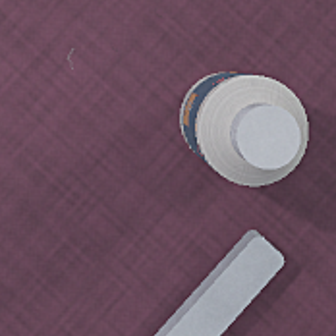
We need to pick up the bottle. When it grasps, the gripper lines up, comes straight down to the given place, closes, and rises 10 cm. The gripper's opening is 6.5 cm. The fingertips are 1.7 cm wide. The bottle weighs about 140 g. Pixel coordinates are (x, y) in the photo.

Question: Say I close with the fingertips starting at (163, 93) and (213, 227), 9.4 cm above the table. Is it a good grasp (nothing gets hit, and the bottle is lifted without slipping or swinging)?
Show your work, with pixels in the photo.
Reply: Way in: clear.
Between the pads: nothing. They close 1.2 cm to the side of it.
Answer: No
